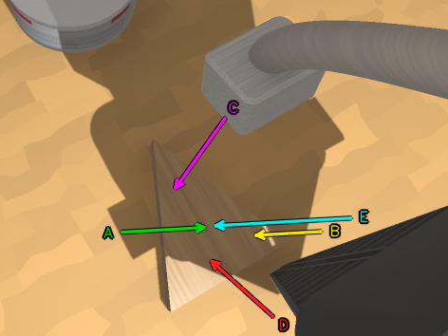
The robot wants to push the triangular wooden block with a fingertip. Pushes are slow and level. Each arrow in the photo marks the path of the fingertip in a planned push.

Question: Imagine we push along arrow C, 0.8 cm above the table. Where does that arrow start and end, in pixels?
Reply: From (225, 118) to (175, 187)

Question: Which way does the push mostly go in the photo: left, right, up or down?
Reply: down

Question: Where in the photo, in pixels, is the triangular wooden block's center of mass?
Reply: (200, 227)

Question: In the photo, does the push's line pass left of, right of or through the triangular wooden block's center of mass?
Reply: Left of it

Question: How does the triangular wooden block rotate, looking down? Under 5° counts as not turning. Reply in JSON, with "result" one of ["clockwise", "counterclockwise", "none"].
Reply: {"result": "counterclockwise"}
